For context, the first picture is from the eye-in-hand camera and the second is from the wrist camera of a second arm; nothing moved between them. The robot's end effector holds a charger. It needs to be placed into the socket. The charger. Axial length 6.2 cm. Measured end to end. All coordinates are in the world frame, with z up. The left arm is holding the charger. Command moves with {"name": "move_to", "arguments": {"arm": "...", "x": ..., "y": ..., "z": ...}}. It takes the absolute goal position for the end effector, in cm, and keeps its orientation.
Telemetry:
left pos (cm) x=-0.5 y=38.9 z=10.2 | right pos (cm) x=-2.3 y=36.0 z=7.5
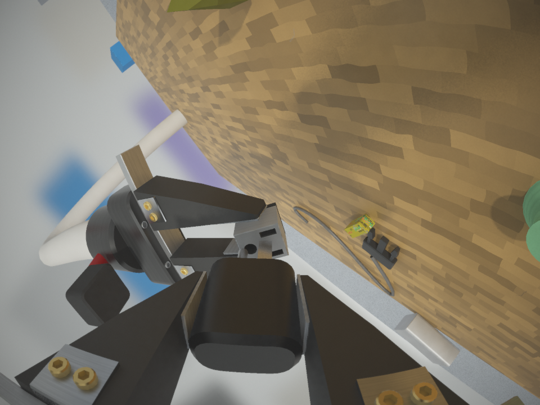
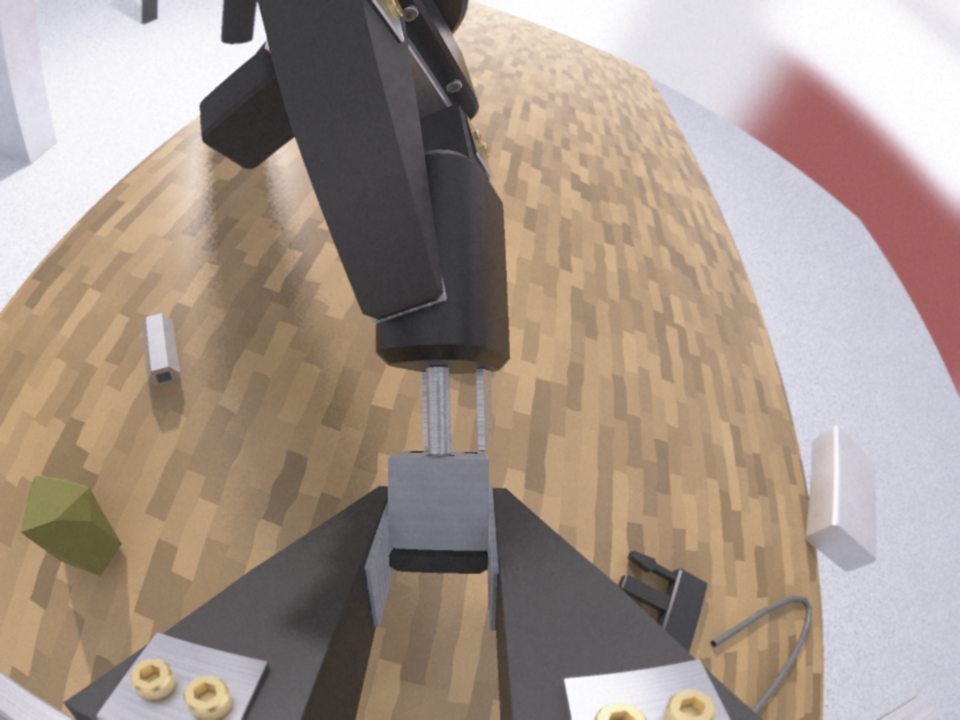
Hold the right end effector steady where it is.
{"name": "move_to", "arguments": {"arm": "right", "x": -2.3, "y": 36.0, "z": 7.5}}
